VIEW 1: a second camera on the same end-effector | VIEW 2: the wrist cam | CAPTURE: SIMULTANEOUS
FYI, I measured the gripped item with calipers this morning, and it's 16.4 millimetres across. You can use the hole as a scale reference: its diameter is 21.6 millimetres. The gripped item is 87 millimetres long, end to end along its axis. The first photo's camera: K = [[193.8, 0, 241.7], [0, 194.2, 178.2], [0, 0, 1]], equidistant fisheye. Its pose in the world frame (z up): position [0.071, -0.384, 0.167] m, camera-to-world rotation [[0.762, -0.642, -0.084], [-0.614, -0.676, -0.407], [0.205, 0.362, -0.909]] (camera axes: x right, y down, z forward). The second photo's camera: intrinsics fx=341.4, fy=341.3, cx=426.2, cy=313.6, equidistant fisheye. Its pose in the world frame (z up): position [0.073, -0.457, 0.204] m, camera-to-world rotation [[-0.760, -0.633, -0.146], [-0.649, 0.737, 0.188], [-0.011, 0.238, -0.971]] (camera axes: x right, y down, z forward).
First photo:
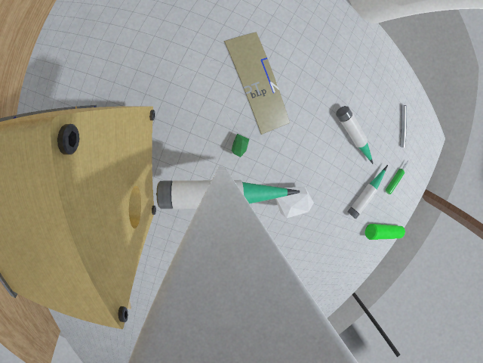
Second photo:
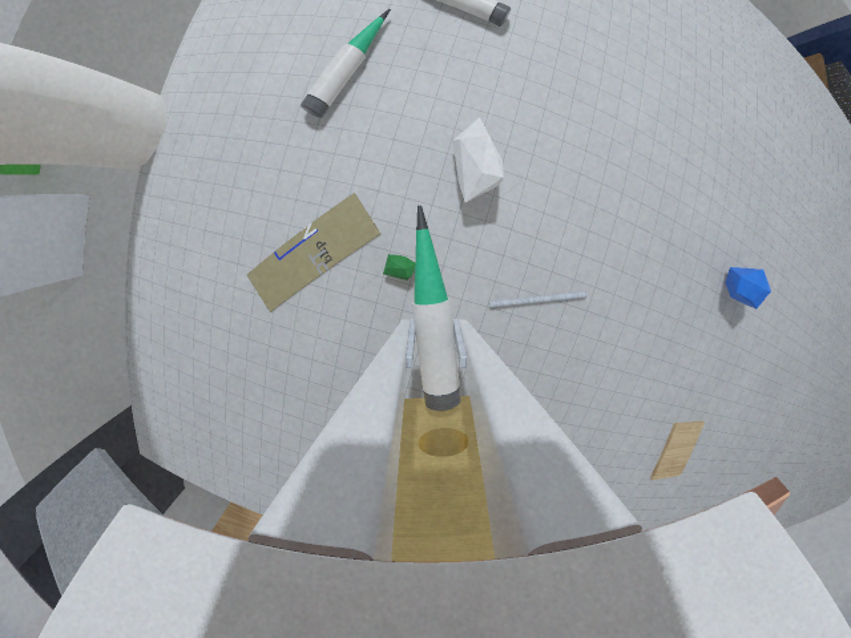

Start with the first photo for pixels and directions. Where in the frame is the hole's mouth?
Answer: (135, 207)

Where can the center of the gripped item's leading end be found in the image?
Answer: (159, 194)

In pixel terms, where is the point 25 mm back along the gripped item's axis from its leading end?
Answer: (201, 194)

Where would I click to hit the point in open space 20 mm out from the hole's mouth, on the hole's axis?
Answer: (173, 209)

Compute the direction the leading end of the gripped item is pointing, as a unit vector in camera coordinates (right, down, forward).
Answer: [-0.98, 0.01, -0.20]

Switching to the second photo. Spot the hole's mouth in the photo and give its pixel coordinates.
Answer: (443, 441)

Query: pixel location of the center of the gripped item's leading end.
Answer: (443, 403)

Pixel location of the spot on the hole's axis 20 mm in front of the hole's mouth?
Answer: (441, 401)

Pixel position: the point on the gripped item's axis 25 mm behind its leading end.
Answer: (437, 352)

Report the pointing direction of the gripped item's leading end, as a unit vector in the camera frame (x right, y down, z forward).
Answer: [0.12, 0.96, 0.25]

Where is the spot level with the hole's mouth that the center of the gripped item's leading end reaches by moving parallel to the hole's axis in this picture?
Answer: (443, 420)

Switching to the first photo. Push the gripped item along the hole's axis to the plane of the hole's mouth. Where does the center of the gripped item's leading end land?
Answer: (143, 193)

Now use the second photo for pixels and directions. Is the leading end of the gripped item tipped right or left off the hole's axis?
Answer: Right

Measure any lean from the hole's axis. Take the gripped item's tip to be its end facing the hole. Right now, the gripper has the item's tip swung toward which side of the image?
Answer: Right

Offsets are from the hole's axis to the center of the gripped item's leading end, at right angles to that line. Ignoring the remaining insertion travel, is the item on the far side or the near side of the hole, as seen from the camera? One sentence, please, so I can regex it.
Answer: It is on the far side.
